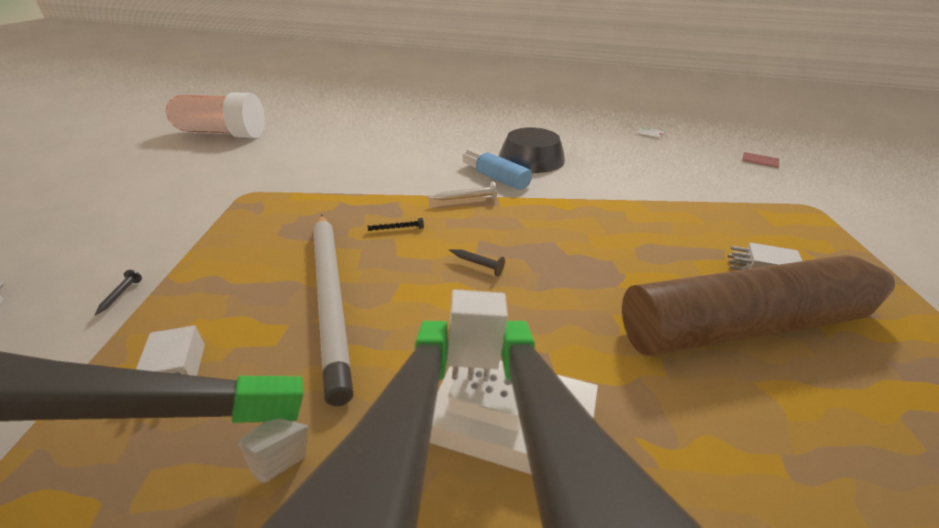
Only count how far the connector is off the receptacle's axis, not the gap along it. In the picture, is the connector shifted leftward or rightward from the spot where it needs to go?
It's shifted leftward.
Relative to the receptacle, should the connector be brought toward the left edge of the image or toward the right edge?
It should be brought toward the right edge.
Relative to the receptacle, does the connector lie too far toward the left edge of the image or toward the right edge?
It lies too far toward the left edge.
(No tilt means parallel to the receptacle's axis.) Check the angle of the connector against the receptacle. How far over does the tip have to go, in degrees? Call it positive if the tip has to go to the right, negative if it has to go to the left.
+5°
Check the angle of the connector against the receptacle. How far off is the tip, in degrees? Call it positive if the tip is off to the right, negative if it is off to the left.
-5°
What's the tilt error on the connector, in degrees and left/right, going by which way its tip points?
5° left
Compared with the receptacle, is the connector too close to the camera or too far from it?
Too far
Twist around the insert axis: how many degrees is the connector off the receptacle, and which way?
18°, counterclockwise
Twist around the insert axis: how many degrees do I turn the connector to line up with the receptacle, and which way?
18°, clockwise
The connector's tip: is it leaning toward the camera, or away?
toward
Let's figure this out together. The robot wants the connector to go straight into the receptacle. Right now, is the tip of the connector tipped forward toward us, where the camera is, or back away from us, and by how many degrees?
Forward toward us, 3 degrees.
